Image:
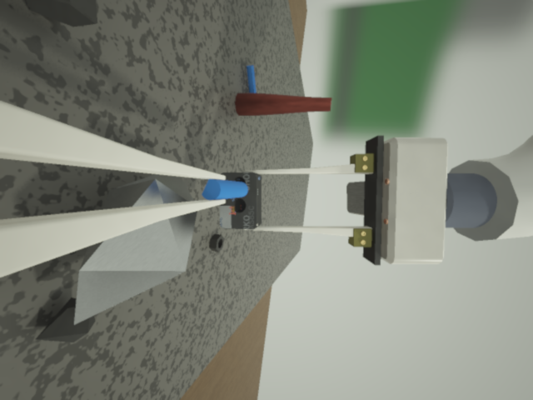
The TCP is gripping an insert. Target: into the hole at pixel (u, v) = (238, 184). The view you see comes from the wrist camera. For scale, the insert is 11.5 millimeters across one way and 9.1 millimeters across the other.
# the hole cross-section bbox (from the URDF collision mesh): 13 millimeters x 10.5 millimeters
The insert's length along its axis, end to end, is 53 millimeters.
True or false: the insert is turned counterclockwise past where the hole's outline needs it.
False
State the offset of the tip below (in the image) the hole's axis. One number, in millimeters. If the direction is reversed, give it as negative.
4.5
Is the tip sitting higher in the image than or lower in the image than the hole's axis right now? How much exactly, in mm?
Lower, 4.5 mm
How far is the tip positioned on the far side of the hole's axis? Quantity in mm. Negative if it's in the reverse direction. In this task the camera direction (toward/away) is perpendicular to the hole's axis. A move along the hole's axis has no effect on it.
-9.0
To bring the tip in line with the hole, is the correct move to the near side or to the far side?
Far side
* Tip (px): [240, 189]
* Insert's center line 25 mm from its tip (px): [229, 189]
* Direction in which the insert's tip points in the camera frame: [0.19, -0.05, 0.98]
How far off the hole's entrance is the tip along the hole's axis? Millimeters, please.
Can't tell exactly at this size: probably 10 to 30 mm. A closer look would help.
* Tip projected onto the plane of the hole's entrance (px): [248, 189]
